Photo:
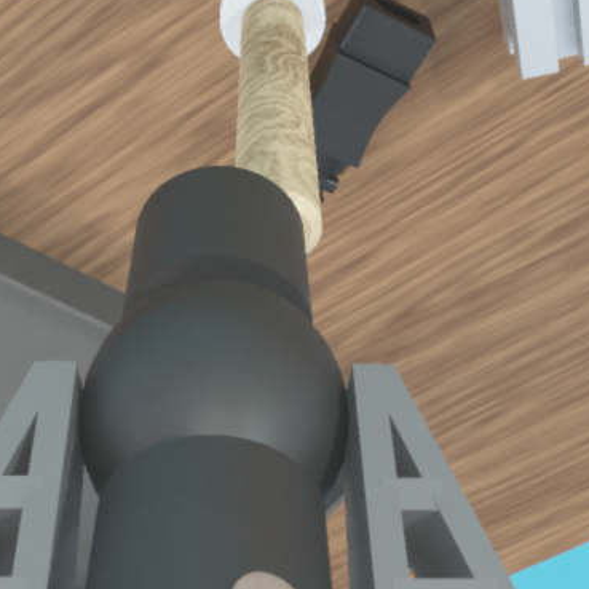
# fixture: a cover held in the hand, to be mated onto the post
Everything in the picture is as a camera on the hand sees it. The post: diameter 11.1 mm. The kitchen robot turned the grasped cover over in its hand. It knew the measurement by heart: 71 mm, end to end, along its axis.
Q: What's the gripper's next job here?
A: Shift the cover 7.0 mm right and 0.8 mm farther from the camera. Then guide it straight on.
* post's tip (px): [277, 233]
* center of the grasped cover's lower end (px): [220, 238]
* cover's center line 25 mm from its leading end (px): [215, 373]
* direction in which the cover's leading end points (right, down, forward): [-0.01, -0.52, 0.85]
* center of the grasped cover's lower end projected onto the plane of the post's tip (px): [220, 227]
